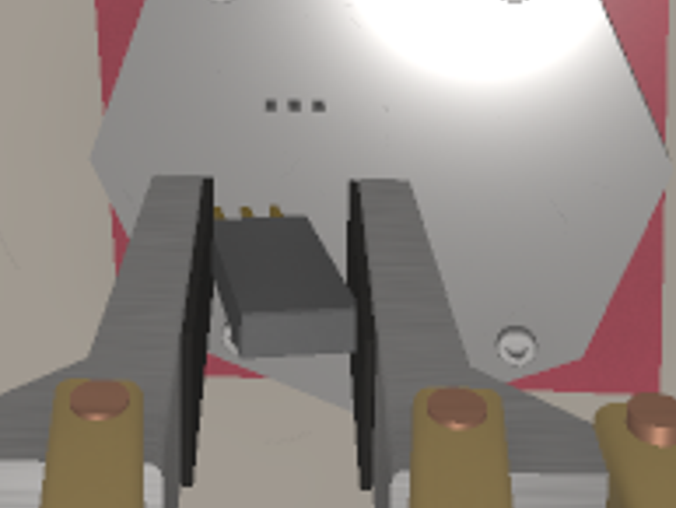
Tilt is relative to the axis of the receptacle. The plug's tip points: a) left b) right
a

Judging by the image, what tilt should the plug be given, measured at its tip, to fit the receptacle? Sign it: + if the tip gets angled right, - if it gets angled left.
14.4°

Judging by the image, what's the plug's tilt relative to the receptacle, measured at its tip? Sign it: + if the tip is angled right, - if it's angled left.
-14.4°

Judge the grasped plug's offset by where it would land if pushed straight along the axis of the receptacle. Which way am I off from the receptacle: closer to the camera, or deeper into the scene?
Deeper into the scene.

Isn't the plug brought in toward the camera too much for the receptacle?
No

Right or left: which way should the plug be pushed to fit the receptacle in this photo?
It should be pushed to the right.

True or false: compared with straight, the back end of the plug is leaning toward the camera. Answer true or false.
true
